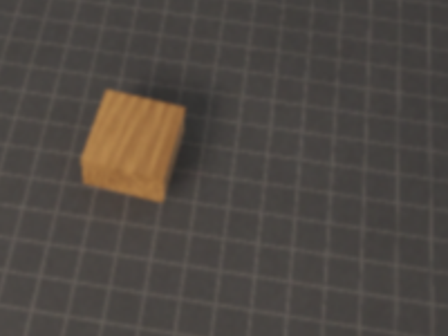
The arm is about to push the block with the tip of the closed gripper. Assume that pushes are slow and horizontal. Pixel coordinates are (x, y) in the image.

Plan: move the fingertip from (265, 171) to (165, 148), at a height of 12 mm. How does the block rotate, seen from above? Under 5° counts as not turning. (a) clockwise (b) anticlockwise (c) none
c
